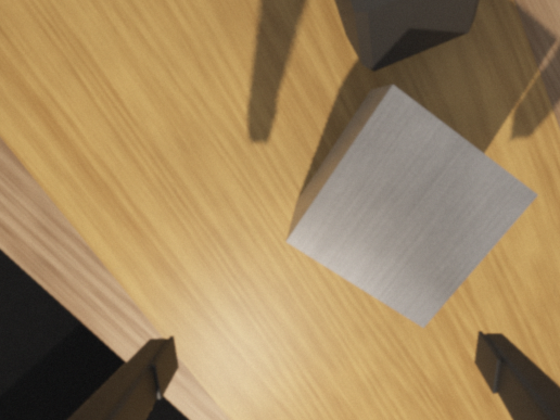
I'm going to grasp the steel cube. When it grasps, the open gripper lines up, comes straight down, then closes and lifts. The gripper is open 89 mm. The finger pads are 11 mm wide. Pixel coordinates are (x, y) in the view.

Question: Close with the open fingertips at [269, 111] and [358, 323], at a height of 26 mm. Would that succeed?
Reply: No.
